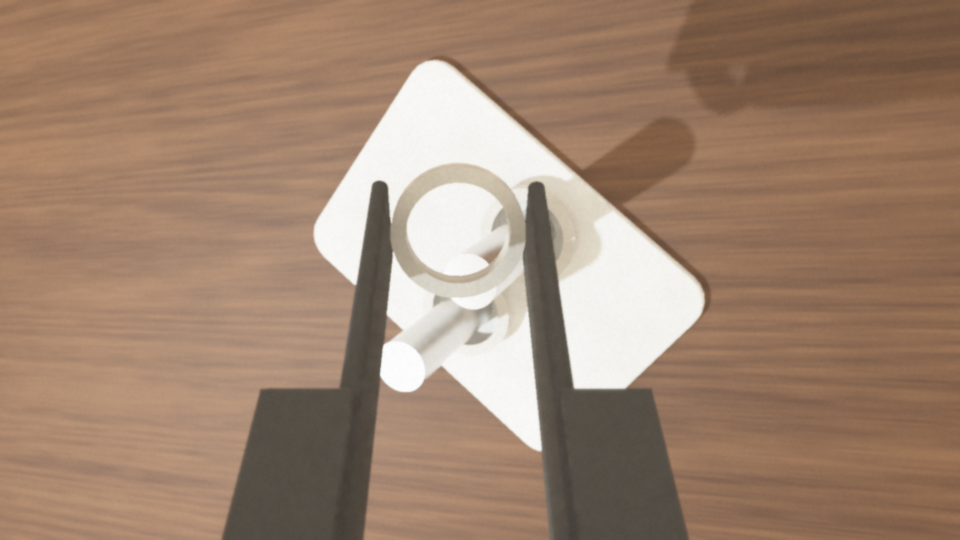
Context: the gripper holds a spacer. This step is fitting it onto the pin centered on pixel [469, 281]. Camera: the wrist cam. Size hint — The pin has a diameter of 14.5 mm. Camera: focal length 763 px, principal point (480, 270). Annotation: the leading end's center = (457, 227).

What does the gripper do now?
Tilt the spacer's rear end 25 degrees left, pivoting on its leading end. Move the spacer 17.2 mm down in the image. Then guide it straight on.

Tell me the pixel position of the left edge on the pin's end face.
(443, 278)

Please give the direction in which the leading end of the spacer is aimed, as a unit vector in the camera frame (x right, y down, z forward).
[-0.05, -0.31, 0.95]

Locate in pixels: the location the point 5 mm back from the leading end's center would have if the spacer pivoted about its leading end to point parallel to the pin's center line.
(448, 232)

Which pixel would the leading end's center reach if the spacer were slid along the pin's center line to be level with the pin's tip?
(477, 215)
